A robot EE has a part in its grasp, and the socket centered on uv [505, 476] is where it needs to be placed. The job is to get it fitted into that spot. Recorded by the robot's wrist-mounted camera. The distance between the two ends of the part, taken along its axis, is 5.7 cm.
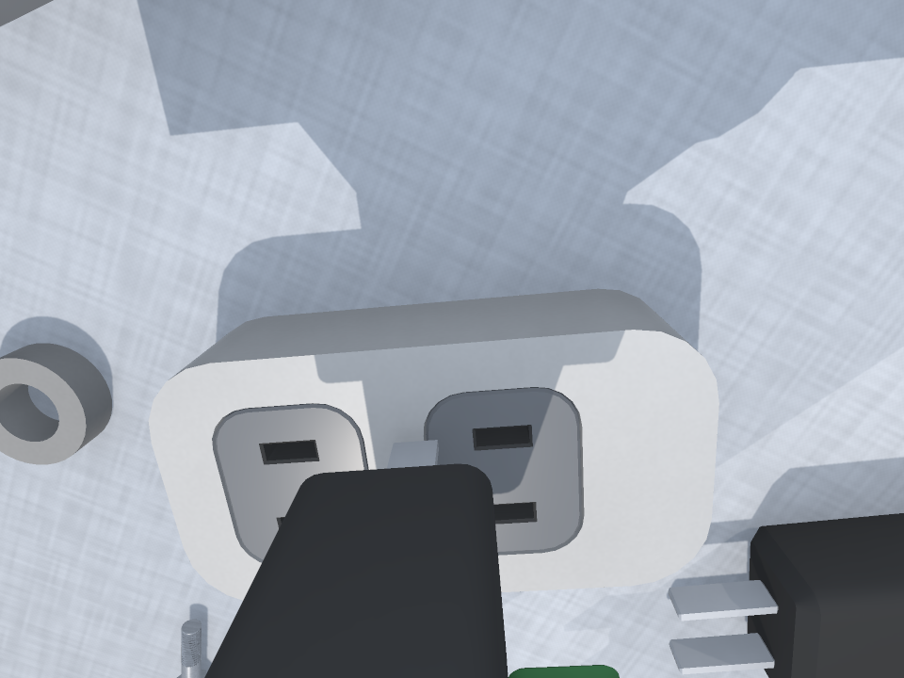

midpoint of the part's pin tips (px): (421,483)
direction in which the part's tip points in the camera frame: [0.03, -0.33, 0.94]
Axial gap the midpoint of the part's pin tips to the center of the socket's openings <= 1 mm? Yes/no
yes
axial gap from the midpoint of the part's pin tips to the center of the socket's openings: 0 mm
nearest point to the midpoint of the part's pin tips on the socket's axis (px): (505,477)
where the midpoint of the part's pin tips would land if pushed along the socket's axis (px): (421,482)
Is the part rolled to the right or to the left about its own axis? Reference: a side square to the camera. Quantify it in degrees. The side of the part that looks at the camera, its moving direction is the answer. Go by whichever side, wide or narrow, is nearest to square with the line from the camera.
left, 14 deg
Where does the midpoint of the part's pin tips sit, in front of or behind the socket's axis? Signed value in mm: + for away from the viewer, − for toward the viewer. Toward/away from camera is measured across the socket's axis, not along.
1
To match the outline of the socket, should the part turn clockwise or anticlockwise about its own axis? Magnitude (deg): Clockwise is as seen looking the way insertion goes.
0 deg
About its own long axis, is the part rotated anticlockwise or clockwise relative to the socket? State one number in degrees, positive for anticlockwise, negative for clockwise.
0
